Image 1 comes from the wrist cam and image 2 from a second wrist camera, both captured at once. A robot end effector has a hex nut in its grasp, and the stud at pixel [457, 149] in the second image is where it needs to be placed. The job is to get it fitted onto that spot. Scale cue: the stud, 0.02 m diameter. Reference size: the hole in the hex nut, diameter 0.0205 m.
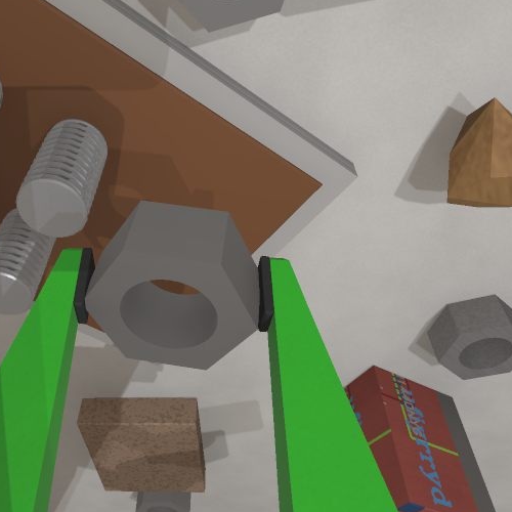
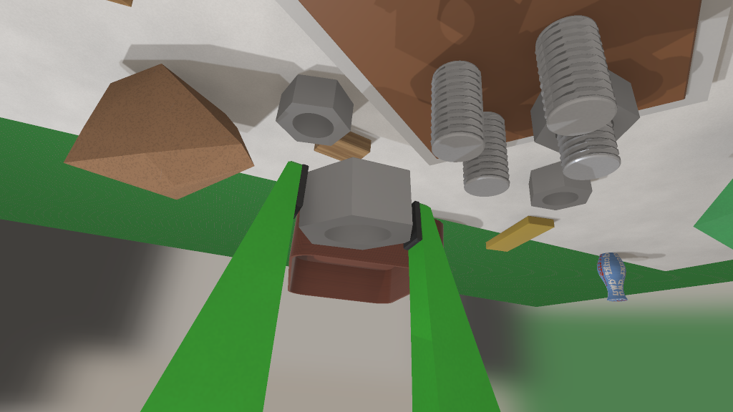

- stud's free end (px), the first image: (51, 210)
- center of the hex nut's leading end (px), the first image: (180, 262)
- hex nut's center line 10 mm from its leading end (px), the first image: (173, 292)
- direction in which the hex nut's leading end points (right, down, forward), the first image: [0.15, -0.67, 0.73]
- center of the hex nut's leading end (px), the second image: (358, 184)
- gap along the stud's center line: 22.9 mm
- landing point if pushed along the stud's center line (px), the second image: (364, 125)
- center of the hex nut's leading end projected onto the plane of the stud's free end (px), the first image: (186, 205)
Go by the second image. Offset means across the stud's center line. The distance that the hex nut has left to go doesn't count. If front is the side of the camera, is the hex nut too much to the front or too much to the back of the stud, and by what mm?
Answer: Too much to the front, 14.5 mm.
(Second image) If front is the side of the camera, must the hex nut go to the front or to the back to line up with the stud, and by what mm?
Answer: To the back, 14.5 mm.
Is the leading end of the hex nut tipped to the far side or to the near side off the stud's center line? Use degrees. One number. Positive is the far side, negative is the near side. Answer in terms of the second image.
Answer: -2.9
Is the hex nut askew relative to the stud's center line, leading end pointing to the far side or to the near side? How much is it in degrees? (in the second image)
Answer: 2.9° to the near side
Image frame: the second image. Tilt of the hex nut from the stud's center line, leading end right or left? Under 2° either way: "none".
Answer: left
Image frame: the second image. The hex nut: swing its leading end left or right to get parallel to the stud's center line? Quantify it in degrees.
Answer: 4.4° right
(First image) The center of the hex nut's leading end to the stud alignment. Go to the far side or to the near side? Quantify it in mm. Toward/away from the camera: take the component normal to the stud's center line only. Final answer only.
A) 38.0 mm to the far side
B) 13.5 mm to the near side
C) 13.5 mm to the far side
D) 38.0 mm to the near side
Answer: C
